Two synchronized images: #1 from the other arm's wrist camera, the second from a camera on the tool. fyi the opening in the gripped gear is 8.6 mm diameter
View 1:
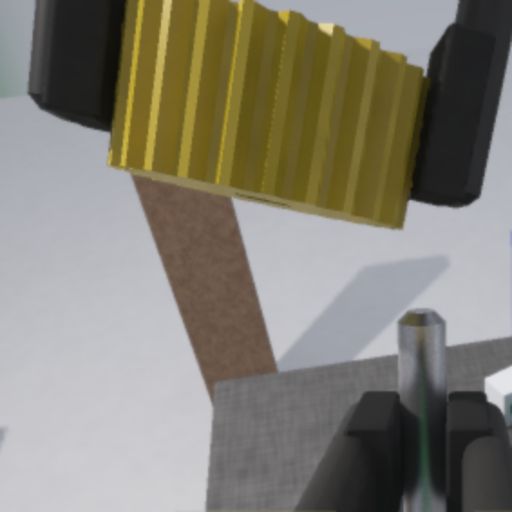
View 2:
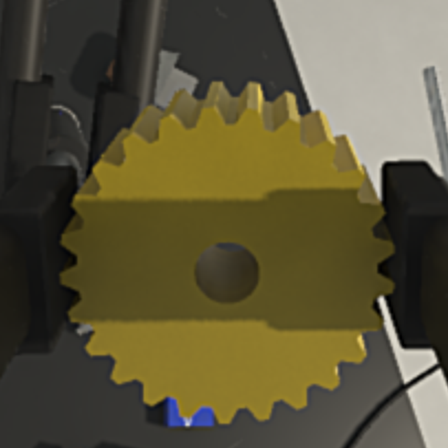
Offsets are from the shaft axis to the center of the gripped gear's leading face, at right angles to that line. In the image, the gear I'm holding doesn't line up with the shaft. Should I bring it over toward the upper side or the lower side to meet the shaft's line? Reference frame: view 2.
lower

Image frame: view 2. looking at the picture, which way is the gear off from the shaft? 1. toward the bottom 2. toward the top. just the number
2

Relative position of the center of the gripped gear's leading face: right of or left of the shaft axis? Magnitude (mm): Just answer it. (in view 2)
Right, 24.2 mm

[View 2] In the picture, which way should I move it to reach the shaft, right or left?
left

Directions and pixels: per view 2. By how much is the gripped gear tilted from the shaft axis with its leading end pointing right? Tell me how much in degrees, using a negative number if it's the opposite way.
13

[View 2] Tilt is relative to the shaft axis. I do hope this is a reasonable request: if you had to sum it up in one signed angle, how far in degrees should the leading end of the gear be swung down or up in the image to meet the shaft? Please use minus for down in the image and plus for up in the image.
-6°

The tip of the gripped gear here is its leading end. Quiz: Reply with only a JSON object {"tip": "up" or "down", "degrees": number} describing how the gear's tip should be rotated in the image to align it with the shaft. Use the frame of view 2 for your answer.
{"tip": "down", "degrees": 6}
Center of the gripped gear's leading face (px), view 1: x=262, y=200
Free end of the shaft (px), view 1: x=420, y=310
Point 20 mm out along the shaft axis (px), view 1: x=417, y=185
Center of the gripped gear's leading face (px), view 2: x=232, y=224
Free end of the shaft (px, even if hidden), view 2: x=69, y=213
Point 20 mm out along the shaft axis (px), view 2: x=73, y=238
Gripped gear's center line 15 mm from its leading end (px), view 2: x=229, y=255
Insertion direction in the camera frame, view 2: [-0.22, -0.20, 0.96]
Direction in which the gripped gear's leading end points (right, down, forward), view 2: [0.01, -0.30, 0.96]
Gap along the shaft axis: 18.3 mm
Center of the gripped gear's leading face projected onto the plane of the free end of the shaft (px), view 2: x=211, y=204
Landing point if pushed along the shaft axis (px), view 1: x=272, y=316

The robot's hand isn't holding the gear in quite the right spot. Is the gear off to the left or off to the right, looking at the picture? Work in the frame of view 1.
It's off to the left.

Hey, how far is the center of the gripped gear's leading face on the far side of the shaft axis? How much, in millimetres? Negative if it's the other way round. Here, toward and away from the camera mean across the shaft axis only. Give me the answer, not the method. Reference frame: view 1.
-0.8

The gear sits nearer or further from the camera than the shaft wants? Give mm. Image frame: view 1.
Nearer, 0.8 mm.
